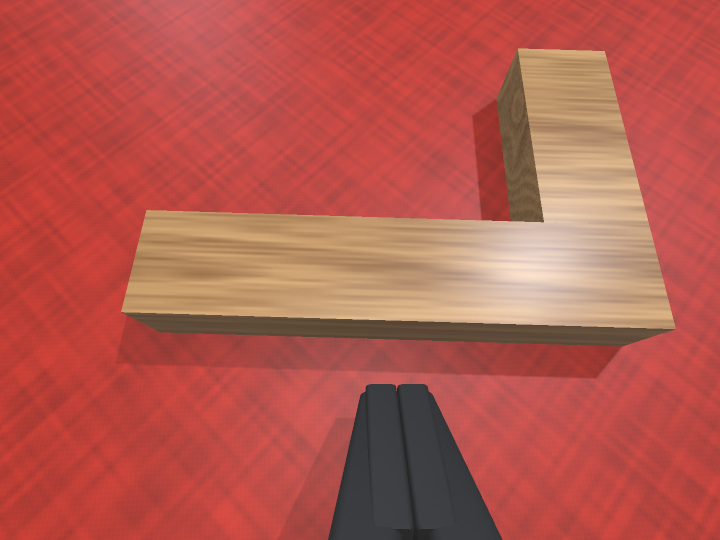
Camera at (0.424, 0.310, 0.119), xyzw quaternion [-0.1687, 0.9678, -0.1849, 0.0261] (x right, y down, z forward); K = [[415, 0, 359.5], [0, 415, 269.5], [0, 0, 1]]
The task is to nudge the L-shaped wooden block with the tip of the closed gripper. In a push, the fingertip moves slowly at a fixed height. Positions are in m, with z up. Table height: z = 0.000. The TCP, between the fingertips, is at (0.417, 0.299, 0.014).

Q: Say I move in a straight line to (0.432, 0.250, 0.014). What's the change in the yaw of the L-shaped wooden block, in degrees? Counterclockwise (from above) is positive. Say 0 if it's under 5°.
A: -14
